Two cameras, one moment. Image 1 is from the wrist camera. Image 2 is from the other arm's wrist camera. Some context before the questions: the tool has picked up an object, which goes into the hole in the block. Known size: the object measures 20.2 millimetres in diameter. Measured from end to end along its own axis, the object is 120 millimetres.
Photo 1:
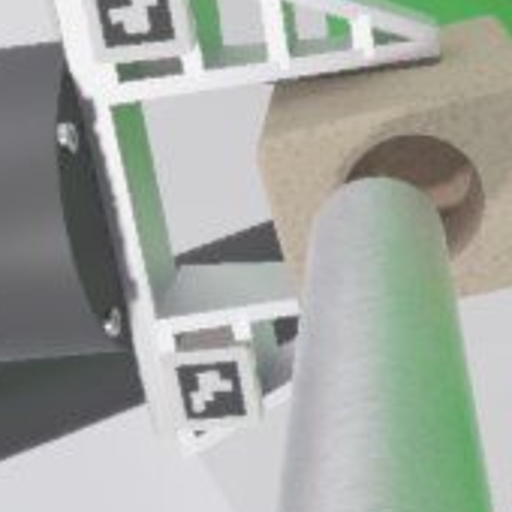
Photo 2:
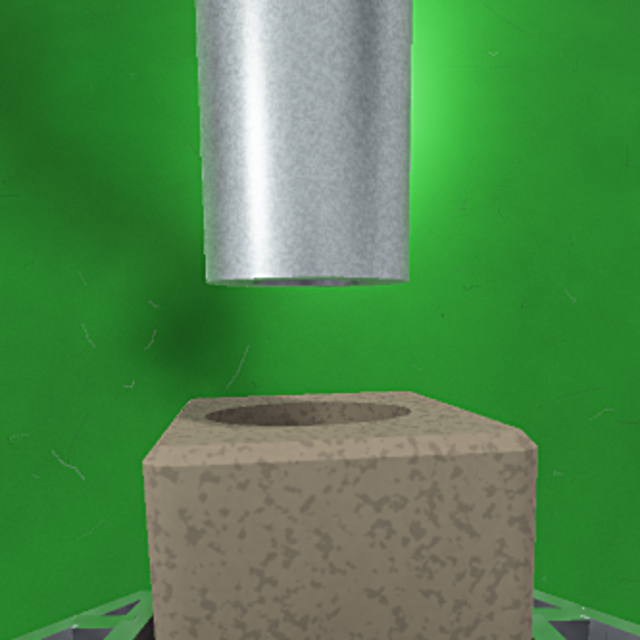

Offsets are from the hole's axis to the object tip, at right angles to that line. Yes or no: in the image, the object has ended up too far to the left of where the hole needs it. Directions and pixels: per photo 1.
Yes
